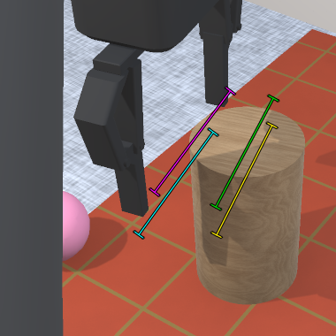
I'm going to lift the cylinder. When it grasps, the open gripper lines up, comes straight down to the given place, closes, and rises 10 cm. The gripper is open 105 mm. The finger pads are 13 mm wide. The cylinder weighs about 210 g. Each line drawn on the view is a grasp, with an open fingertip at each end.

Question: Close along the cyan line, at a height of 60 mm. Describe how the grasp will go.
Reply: The fingers miss it, and close on air.
